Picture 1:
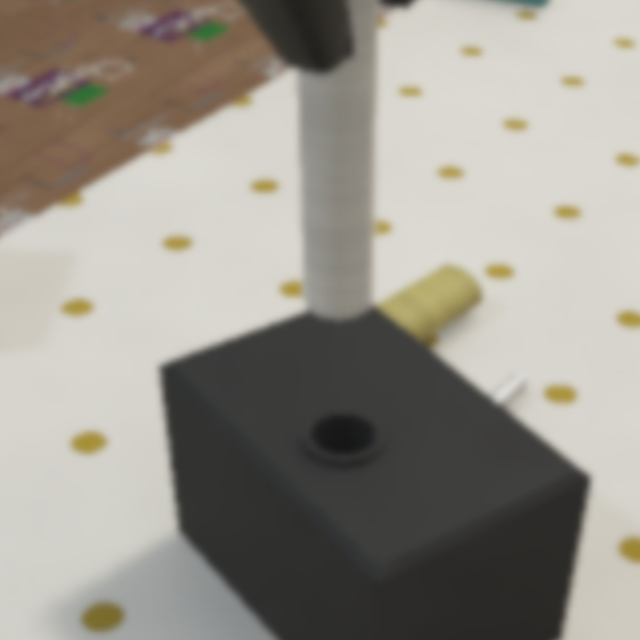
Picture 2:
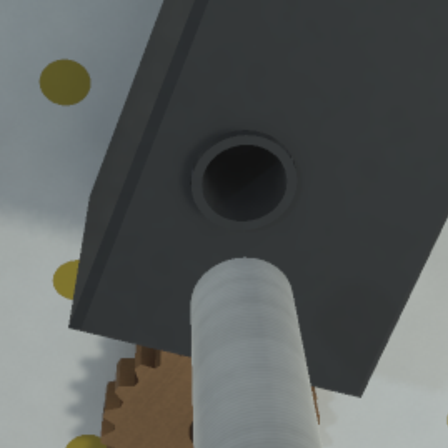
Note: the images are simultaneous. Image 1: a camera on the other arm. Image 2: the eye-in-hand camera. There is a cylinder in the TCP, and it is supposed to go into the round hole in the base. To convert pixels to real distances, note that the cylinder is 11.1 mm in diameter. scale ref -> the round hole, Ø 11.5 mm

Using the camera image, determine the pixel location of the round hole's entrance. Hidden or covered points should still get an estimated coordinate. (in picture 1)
(343, 434)
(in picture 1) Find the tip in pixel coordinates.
(338, 301)
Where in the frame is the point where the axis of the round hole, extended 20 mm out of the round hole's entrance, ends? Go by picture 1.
(344, 334)
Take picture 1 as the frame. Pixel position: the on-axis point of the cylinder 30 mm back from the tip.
(337, 112)
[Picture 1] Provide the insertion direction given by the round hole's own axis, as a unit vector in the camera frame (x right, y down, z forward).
[-0.03, 0.69, 0.73]
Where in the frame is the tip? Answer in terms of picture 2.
(241, 298)
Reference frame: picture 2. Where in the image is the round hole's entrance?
(244, 183)
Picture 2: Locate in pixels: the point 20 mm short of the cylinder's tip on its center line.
(254, 419)
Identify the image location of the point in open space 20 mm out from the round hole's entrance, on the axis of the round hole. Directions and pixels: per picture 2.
(256, 259)
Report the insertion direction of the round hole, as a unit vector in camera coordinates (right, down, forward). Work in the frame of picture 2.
[-0.19, -0.33, 0.92]
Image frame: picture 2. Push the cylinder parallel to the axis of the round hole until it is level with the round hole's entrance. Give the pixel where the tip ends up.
(228, 187)
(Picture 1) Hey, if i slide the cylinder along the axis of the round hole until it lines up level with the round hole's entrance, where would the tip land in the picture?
(338, 441)
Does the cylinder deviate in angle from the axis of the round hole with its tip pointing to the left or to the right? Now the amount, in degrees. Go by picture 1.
Right, 0.3°
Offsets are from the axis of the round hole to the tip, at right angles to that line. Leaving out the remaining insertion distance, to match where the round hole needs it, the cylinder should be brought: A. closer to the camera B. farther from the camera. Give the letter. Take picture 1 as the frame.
B
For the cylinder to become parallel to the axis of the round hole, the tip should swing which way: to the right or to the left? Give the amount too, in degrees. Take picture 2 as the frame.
Left, 0.5°
